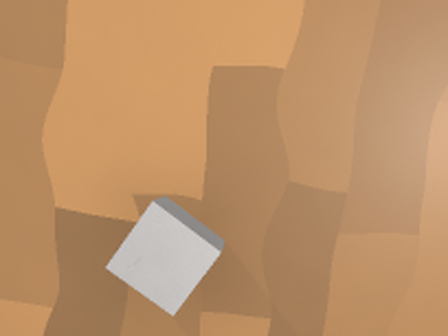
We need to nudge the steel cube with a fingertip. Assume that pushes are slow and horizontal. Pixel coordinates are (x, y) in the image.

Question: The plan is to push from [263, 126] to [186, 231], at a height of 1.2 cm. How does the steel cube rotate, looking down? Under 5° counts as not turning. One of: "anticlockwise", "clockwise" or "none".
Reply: none
